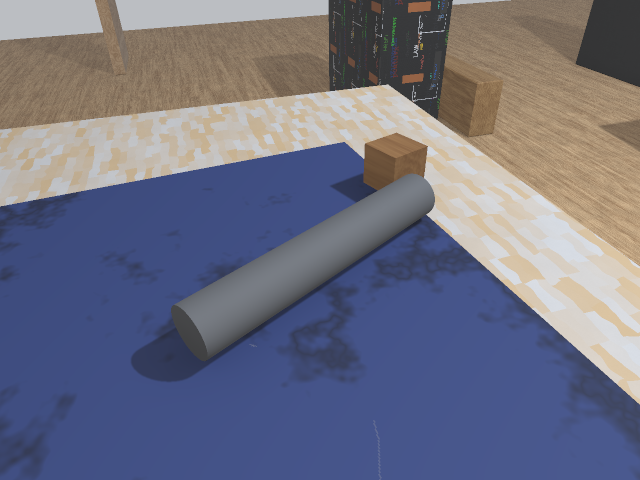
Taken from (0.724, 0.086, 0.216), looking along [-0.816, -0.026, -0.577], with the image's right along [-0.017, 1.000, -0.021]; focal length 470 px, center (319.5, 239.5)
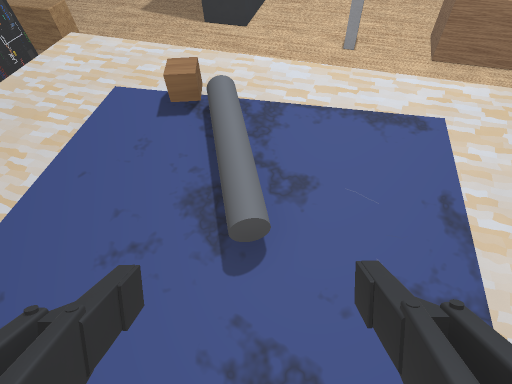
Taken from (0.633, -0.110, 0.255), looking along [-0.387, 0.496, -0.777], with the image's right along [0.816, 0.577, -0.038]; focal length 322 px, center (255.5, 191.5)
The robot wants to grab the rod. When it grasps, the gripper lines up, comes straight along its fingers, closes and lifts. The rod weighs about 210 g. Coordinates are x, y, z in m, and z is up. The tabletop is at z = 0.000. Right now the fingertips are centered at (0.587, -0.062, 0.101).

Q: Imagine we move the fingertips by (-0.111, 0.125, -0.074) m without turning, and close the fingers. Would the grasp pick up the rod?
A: Yes.

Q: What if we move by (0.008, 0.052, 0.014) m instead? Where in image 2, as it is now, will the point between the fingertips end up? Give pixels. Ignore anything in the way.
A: (315, 204)

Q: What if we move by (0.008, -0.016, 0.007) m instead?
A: (239, 314)
